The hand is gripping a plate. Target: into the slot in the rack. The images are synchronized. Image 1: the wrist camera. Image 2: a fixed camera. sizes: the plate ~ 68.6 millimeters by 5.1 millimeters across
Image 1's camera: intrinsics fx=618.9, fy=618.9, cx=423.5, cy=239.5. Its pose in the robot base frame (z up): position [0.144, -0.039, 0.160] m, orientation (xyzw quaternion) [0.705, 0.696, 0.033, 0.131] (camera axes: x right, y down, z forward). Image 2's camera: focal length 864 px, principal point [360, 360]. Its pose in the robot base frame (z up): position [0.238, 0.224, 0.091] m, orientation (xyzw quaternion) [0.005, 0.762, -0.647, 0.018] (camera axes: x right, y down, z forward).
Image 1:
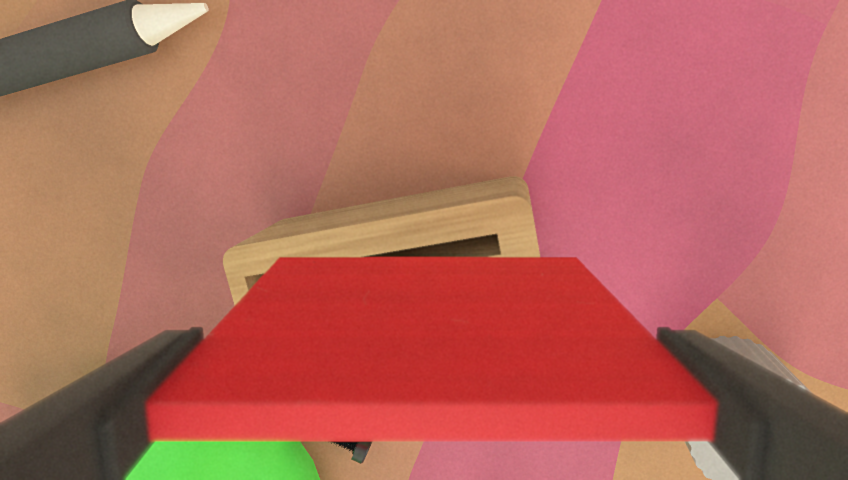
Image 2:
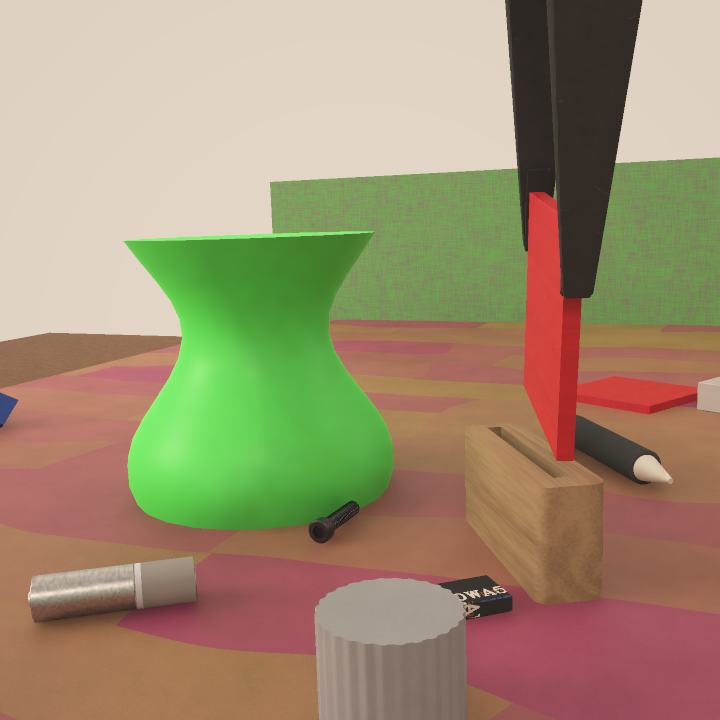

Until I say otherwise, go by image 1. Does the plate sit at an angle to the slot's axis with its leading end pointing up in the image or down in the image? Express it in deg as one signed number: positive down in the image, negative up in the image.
1
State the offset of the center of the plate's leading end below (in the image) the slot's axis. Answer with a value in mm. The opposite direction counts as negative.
-4.6
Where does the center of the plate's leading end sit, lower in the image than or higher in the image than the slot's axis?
higher
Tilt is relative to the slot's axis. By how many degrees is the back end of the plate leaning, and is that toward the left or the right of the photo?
8°, toward the right.
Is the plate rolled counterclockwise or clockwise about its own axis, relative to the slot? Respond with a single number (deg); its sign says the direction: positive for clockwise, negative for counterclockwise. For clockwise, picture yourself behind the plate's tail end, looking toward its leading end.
12
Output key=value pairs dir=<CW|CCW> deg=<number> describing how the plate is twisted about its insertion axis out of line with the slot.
dir=CW deg=12
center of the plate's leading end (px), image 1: [427, 267]
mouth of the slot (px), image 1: [368, 266]
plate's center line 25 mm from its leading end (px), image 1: [428, 301]
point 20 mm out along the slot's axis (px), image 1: [349, 289]
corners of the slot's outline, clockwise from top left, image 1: [244, 276], [497, 233], [501, 254], [249, 296]
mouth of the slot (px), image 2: [524, 449]
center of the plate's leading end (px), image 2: [545, 419]
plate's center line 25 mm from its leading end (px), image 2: [548, 347]
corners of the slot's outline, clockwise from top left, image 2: [487, 427], [500, 426], [570, 476], [553, 477]
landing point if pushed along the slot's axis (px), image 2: [545, 463]
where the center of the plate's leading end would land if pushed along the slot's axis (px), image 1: [435, 251]
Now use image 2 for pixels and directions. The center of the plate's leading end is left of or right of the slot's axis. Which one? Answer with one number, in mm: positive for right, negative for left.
7.2
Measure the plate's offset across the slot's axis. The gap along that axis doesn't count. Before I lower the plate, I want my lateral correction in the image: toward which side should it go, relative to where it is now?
The left.
